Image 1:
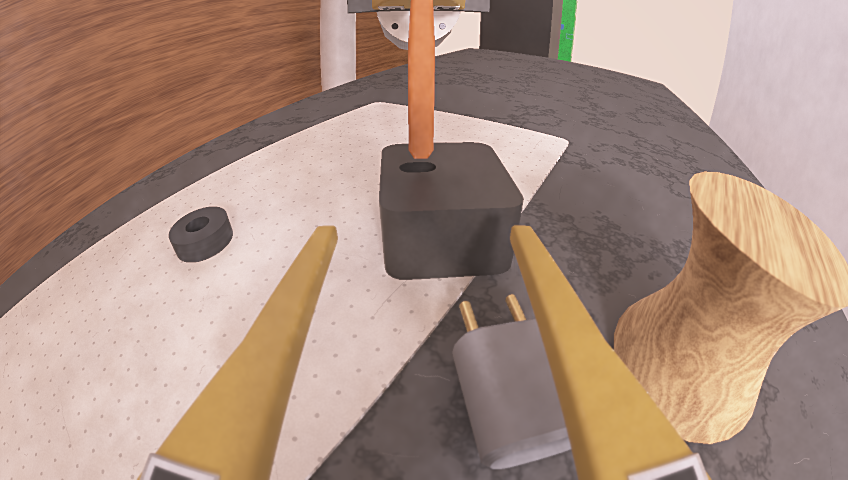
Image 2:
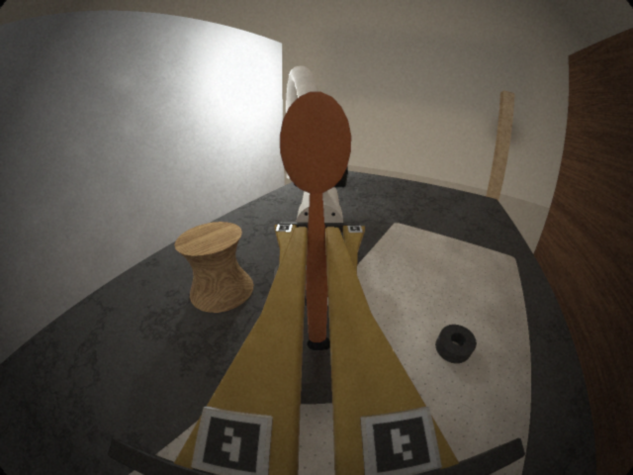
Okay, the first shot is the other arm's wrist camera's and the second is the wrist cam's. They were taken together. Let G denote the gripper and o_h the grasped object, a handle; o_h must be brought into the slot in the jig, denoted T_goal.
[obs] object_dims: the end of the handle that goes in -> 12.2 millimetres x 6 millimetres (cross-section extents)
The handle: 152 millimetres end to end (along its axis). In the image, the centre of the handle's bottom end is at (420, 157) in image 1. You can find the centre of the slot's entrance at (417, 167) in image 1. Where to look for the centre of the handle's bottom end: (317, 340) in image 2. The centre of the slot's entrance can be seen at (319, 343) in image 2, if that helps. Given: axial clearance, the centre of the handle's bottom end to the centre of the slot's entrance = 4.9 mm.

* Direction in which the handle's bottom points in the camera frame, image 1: [-0.01, 0.86, 0.51]
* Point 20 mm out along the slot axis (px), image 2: (319, 326)
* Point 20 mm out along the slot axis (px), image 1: (417, 129)
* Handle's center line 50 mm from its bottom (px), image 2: (316, 293)
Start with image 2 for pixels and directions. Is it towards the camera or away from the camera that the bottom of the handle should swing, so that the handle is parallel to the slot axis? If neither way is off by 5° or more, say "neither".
Towards
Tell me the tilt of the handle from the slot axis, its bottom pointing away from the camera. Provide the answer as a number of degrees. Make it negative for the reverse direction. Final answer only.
6.1
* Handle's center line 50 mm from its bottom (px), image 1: (421, 54)
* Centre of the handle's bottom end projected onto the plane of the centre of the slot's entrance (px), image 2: (317, 344)
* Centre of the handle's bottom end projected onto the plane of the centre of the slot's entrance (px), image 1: (421, 166)
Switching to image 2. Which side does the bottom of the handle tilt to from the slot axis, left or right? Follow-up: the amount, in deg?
Right, 0.5°
